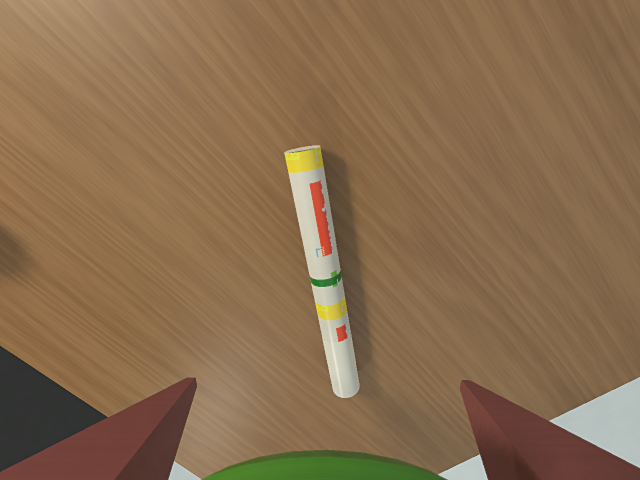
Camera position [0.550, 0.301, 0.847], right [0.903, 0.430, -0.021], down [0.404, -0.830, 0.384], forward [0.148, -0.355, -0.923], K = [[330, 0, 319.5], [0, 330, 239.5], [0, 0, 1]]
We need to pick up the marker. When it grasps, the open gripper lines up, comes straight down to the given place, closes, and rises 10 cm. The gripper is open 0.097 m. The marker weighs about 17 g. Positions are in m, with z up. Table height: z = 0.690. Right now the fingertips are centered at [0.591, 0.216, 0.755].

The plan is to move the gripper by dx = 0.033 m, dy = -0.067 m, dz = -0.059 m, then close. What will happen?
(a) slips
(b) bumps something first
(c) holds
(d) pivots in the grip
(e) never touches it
e
